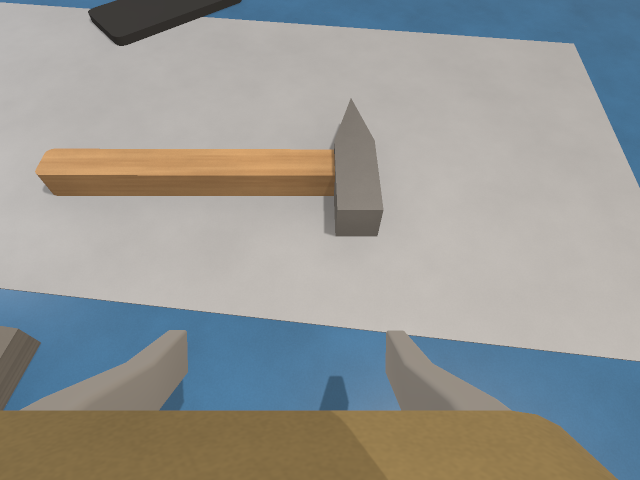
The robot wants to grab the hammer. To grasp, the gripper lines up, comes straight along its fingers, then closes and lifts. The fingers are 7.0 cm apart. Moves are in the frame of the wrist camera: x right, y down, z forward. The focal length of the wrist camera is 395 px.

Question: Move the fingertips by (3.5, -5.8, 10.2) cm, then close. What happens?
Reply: It's held firmly, and lifts cleanly.

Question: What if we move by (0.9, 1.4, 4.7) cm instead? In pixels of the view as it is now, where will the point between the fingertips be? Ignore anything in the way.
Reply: (314, 352)

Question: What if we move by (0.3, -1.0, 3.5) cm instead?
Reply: (300, 307)
